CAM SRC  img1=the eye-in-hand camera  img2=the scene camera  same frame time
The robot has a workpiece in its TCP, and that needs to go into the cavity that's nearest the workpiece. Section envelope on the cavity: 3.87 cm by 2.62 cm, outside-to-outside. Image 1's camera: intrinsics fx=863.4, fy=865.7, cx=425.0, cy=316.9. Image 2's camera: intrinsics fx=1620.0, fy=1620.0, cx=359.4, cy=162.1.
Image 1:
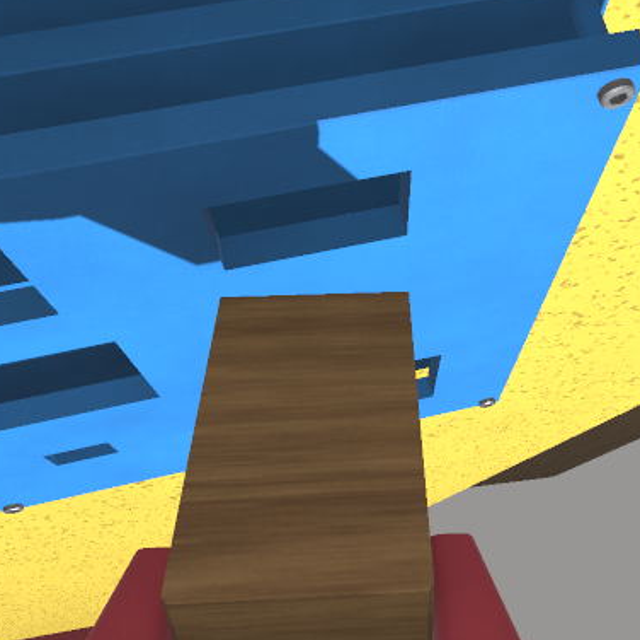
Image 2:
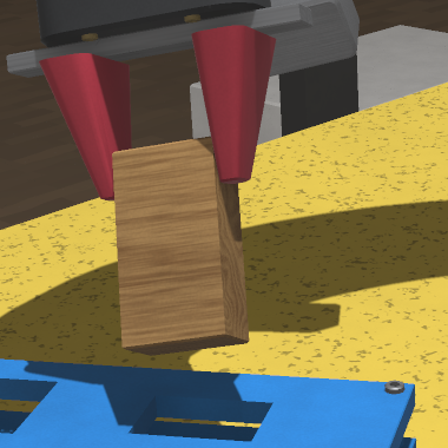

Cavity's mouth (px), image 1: [312, 223]
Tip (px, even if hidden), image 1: [318, 336]
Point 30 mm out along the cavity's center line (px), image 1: [343, 365]
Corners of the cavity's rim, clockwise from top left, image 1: [200, 208], [411, 170], [407, 235], [224, 270]
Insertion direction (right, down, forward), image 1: [-0.24, -0.91, 0.35]
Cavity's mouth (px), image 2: [201, 417]
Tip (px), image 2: [186, 346]
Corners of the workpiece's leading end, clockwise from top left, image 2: [125, 349], [224, 336], [246, 343], [150, 355]
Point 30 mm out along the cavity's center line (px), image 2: [195, 328]
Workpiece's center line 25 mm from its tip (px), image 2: [181, 265]
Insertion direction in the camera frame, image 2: [0.03, 0.95, 0.31]
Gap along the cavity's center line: 23.6 mm
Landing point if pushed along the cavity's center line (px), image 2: [191, 416]
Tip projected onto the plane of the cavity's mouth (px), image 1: [295, 225]
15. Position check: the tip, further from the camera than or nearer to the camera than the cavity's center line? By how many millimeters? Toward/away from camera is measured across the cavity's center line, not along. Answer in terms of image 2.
1.4 mm further
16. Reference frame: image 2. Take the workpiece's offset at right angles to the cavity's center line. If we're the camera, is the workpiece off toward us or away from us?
away from us
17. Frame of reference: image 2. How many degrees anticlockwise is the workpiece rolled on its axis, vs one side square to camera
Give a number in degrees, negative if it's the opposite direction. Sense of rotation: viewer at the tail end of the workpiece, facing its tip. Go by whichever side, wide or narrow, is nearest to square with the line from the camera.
-21.6
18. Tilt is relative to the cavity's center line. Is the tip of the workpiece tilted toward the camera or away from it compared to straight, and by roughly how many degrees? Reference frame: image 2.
Toward the camera, 31.8°
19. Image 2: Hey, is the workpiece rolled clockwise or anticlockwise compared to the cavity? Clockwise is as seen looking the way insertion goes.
Clockwise
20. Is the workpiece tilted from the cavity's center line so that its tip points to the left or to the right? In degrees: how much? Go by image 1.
8.8° right
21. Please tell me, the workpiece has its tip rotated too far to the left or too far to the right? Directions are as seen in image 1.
Too far to the right.
